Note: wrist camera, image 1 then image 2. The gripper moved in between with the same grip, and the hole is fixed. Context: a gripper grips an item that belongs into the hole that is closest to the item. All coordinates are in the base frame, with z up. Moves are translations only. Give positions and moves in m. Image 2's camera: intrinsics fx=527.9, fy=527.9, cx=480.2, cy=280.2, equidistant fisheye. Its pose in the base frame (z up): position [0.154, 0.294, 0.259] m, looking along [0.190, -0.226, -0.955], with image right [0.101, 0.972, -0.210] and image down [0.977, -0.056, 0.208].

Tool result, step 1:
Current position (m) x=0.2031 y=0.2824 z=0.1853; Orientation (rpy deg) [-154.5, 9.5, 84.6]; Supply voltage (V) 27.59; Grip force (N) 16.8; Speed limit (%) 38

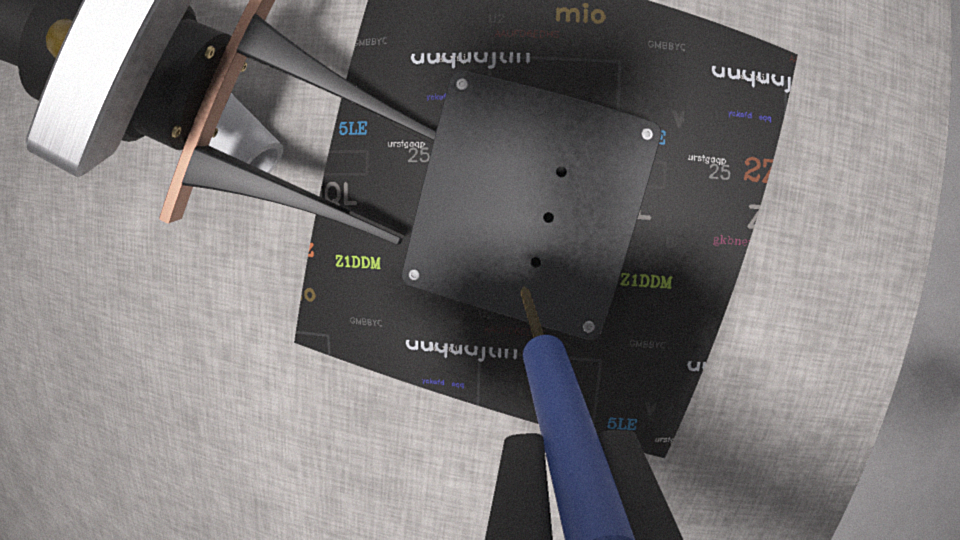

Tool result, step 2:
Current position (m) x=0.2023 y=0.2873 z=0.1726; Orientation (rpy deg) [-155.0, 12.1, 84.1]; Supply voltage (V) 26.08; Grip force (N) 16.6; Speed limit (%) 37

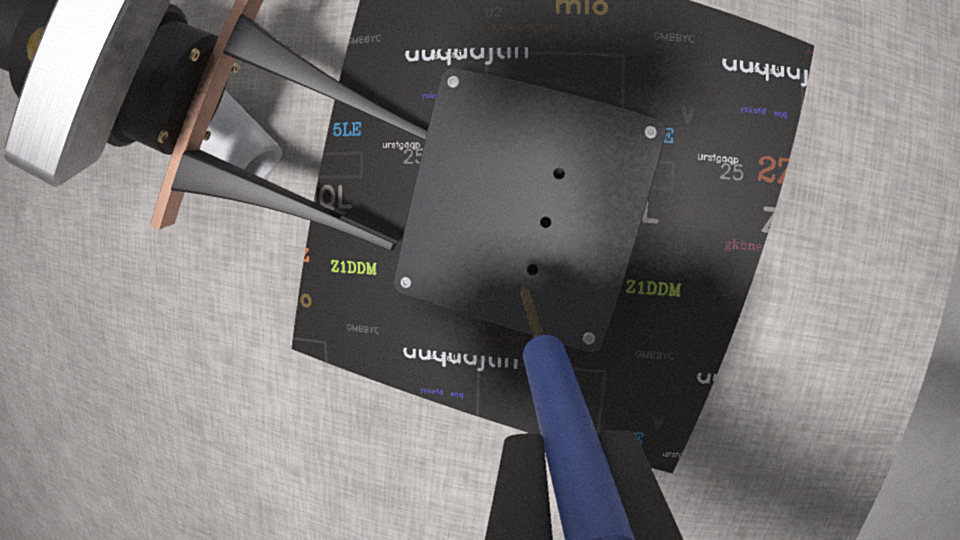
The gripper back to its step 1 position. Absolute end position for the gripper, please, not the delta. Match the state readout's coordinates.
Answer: x=0.2031 y=0.2824 z=0.1853
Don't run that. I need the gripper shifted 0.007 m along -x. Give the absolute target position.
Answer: x=0.1953 y=0.2873 z=0.1726
